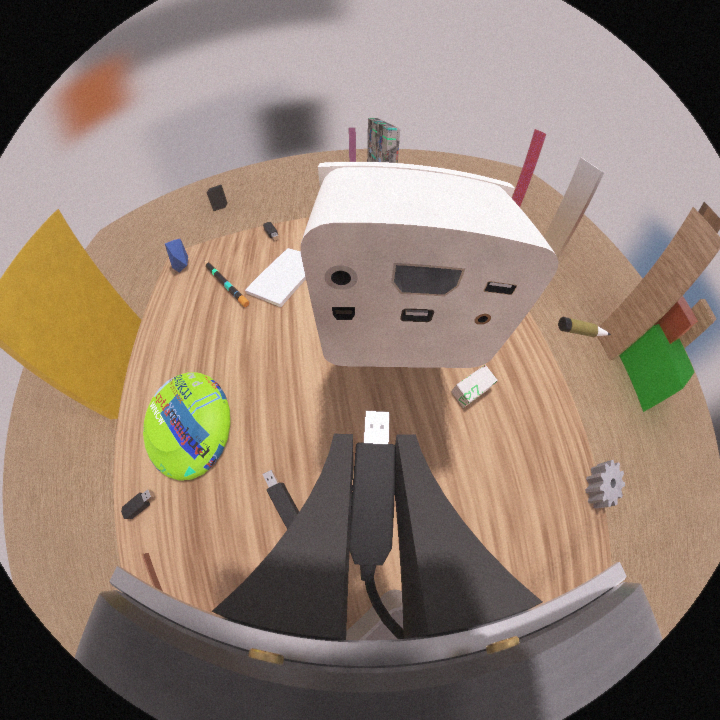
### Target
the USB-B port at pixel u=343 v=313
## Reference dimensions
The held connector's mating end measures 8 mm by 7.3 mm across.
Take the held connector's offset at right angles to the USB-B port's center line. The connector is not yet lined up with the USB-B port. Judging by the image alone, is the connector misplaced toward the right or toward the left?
Toward the right
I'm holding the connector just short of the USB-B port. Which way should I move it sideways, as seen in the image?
Left.
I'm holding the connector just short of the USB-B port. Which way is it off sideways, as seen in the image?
Right.
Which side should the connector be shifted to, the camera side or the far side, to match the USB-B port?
The camera side, 11.7 mm.
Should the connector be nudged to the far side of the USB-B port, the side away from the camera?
No
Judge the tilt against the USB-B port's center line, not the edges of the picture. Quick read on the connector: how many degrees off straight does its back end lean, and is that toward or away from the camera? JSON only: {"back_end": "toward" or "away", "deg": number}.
{"back_end": "toward", "deg": 5}
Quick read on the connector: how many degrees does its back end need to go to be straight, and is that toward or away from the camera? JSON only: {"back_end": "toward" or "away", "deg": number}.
{"back_end": "away", "deg": 5}
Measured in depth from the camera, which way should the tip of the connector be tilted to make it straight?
Toward the camera
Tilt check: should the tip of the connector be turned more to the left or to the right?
left
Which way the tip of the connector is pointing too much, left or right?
It points too much to the right.
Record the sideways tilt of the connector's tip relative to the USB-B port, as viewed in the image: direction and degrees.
Right, 3°
